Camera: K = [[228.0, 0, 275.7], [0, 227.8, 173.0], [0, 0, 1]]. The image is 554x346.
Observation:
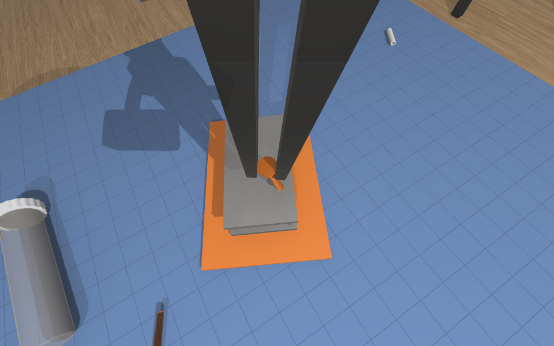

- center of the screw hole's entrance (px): (271,180)
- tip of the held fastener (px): (280,187)
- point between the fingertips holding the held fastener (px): (266,172)
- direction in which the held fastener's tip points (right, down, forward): [0.26, 0.43, 0.87]
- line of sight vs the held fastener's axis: 26°
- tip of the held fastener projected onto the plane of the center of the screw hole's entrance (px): (280,188)
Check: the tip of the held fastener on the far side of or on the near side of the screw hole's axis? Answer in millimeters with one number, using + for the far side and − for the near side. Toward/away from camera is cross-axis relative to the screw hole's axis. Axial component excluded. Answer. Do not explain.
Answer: -8.3
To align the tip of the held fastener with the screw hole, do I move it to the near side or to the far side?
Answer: far side
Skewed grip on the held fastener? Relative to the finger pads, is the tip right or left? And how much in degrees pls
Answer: right, 19°
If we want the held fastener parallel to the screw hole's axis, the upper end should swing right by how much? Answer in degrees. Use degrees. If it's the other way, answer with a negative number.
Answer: 12
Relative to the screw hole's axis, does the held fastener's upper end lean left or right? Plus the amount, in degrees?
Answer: left, 12°
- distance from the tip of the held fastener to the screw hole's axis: 10.4 mm
